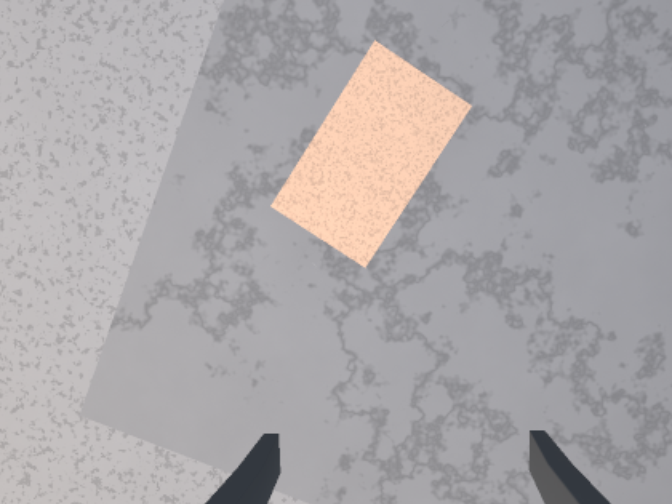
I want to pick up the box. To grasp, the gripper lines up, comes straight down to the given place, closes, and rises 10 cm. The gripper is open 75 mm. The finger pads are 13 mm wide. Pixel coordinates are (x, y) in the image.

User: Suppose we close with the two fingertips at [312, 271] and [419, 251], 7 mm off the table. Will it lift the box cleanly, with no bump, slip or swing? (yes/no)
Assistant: no
